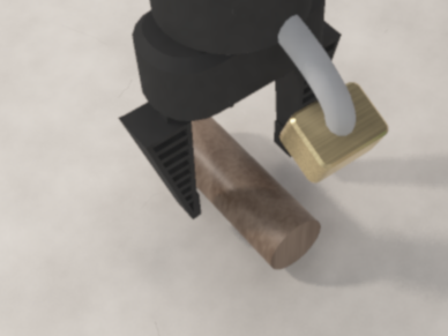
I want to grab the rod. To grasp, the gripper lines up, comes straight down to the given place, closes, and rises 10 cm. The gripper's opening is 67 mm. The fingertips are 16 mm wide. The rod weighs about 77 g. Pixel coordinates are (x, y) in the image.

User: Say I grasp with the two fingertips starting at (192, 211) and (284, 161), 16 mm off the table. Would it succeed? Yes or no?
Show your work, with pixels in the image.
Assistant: Way in: clear.
The fingers overlap it by 21 mm from their tips.
Width at the pads: 38 mm
Once gripped, the pads press on it about 5° from head-on.
Weight: about 77 g
Center of mass: (234, 182), 3 mm horizontally from the middle of where it's gripped
The pads can hold that.
Answer: Yes
